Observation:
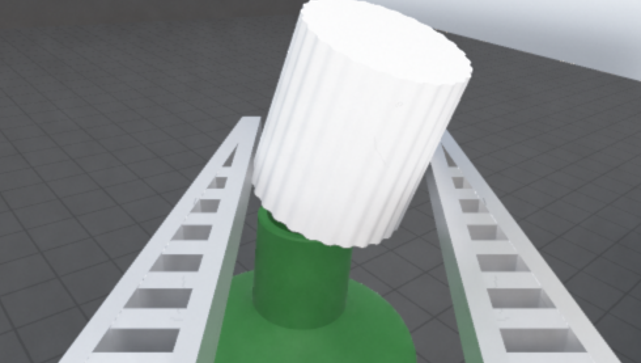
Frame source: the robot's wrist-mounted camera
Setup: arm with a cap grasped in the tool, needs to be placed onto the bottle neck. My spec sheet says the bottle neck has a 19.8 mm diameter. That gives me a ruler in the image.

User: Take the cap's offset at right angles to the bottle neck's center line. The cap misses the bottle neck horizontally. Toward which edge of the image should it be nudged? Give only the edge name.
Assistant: left
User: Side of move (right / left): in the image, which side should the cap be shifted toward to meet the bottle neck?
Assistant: Left
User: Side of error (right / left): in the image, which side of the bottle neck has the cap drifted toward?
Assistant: Right
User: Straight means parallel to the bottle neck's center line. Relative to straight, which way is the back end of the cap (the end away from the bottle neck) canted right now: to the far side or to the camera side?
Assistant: Camera side
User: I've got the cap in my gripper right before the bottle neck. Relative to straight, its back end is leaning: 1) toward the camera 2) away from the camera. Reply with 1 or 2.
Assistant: 1
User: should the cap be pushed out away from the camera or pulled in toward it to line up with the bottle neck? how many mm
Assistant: pushed out away from the camera, 12.3 mm
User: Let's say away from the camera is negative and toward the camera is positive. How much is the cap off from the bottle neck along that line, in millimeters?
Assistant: +12.3 mm
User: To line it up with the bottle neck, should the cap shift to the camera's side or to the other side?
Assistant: the other side
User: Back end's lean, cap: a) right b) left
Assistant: a
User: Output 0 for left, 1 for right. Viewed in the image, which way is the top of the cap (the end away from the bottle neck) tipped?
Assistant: 1
